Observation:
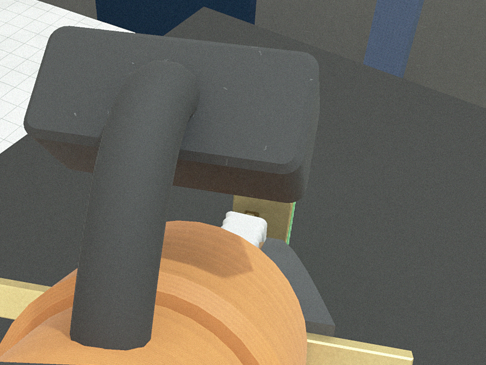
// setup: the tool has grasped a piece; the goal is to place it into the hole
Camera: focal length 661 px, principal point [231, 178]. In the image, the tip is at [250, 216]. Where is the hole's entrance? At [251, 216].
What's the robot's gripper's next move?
Swing the piece's tail end 5° right, pivoting on its tip. Move the piece 6 mm to the far side. Then slide it straight in.

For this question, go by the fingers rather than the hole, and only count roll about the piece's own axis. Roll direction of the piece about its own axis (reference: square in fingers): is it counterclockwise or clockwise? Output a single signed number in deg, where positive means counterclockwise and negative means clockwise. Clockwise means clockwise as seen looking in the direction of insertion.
0
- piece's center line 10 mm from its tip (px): [244, 231]
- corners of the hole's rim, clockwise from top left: [244, 209], [259, 212], [258, 223], [243, 220]
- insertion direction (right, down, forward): [0.20, -0.67, 0.72]
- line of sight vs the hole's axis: 47°
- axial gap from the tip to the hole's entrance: 6 mm
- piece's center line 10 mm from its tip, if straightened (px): [246, 231]
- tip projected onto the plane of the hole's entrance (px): [252, 207]
